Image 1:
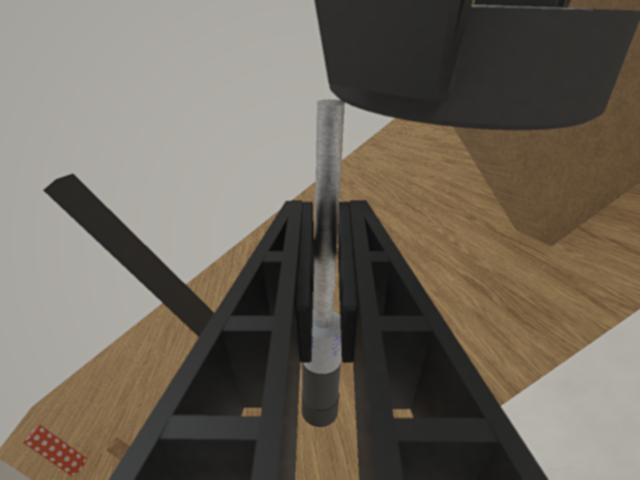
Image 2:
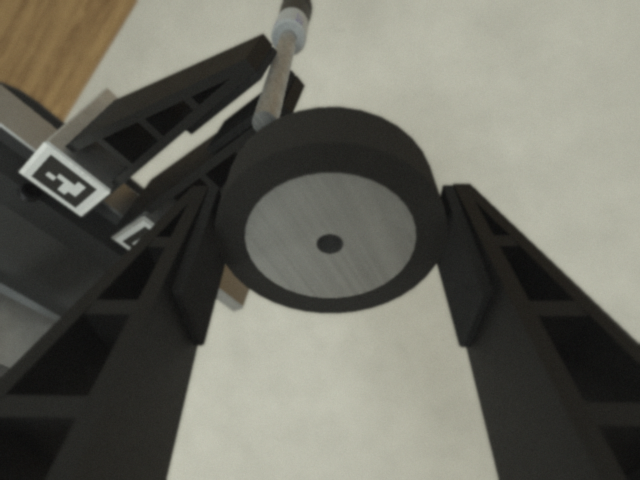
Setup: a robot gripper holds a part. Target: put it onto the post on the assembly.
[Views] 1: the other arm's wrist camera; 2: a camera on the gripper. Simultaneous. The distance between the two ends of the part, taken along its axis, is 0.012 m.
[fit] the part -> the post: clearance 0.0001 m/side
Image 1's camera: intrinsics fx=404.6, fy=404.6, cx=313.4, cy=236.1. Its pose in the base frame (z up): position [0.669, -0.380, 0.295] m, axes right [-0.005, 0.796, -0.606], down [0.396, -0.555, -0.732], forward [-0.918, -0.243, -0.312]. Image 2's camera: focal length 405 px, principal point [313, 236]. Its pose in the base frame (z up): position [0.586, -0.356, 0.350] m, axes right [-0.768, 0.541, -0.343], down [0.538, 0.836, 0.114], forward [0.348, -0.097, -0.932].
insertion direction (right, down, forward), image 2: [0.04, -0.67, 0.74]
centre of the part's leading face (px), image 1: [455, 96]
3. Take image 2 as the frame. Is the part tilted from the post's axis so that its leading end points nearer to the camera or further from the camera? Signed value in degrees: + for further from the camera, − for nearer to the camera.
0
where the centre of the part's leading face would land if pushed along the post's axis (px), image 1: [453, 105]
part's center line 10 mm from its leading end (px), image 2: [329, 237]
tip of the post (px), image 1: [330, 102]
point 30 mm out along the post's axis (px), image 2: [228, 252]
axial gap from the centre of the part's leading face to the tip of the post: 1.4 mm
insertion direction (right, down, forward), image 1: [-0.02, 0.85, 0.52]
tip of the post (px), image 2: [264, 123]
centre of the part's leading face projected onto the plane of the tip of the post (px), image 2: [329, 196]
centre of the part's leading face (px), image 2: [329, 200]
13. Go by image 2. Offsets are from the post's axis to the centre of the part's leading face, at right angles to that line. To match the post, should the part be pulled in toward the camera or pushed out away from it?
Pulled in
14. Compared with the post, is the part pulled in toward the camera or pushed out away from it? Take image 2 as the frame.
Pushed out
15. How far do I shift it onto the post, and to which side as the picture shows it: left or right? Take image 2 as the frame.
12.8 mm to the left
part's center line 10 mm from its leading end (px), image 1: [470, 18]
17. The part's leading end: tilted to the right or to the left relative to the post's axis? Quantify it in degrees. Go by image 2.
1° left
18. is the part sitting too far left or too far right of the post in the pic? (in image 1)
too far right
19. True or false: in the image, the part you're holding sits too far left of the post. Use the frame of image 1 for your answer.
False
